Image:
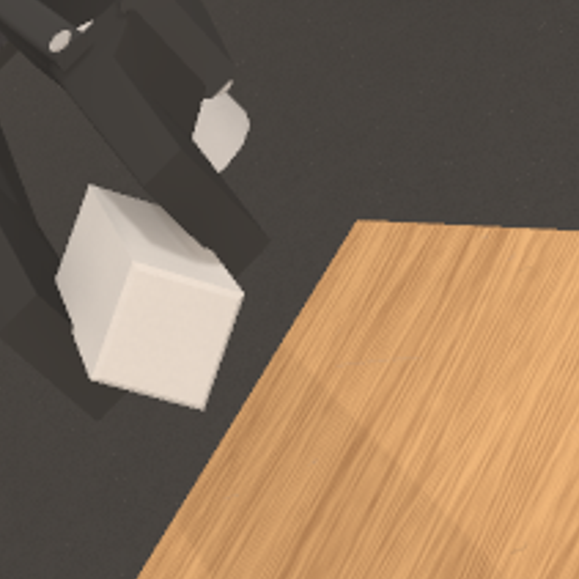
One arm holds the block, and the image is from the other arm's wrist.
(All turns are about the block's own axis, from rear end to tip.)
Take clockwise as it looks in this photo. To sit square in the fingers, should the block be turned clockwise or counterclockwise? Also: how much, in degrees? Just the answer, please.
27° clockwise
